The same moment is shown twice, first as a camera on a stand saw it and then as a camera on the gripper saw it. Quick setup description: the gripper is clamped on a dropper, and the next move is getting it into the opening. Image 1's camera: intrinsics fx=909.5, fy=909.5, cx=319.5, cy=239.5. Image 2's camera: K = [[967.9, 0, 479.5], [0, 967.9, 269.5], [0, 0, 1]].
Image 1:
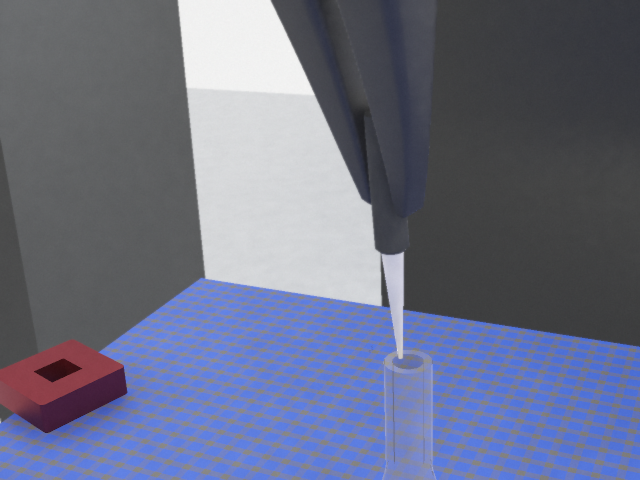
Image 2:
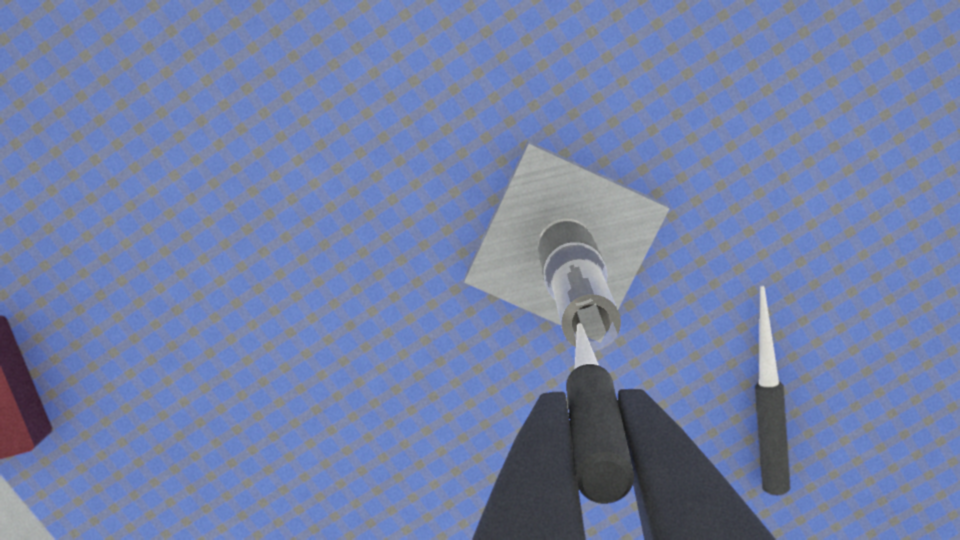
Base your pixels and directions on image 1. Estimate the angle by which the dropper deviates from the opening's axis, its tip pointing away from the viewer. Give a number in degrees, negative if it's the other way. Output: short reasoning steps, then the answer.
Tip at (400,357)
50 mm back along its center line: (387,184)
If it were straight, that would be at (398,184)
The difference has a component of 0.3 px toward the viewer
At about 1.23 px/mm, that's 0.3 / 1.23 = 0.2 mm
Its back end leans asin(0.2 / 50) = 0° that way
So: 0

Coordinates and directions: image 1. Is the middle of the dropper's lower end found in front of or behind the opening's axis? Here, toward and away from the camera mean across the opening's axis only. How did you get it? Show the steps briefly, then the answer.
Image 1: tip at (400,357), opening at (408,361)
Image 2: tip at (579,326), opening at (591,323)
Let g be the gap along the axis, d the offset away from image 1's camera, and s the offset to the right in image 1
s ≈ -2.0 mm
In image 1 it looks 1.0 mm out along the axis: 0.87 g + 0.49 d = 1.0
In image 2 it looks -0.1 mm out along the axis: 0.31 g - 0.78 d - 0.54 s = -0.1
Solving: g = 0.2 mm, d = 1.6 mm
So: behind

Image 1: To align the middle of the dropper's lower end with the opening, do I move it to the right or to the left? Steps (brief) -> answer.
Tip at (400,357), opening at (408,361)
Gap along the axis ≈ 0.2 mm
Pushed straight in, it lands at (400,358)
Its miss has a component of 7.5 px to the left
Scale that way ≈ 3.68 px/mm
Offset = 7.5 / 3.68 = 2.0 mm
So: right

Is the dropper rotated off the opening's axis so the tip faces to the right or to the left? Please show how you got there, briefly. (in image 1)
Tip at (400,357)
50 mm back along its center line: (387,184)
If it were straight, that would be at (398,184)
The difference has a component of 10.9 px to the left
At about 3.95 px/mm, that's 10.9 / 3.95 = 2.8 mm
Its back end leans asin(2.8 / 50) = 3° that way, so its tip points to the right
So: right

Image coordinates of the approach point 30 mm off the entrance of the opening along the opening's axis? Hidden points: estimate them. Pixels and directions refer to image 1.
(407,259)

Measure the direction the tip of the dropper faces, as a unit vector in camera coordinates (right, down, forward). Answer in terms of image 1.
[0.10, 0.93, 0.36]

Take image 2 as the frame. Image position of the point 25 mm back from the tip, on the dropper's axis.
(586,369)

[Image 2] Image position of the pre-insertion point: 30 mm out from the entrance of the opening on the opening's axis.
(606,369)

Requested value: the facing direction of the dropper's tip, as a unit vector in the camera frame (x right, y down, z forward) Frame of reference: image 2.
[0.04, -0.29, 0.96]

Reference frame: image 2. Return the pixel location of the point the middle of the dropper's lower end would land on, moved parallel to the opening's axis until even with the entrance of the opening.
(579,325)

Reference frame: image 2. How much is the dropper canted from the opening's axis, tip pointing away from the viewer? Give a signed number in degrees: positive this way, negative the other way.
-2

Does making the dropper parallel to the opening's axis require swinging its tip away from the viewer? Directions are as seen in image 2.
yes
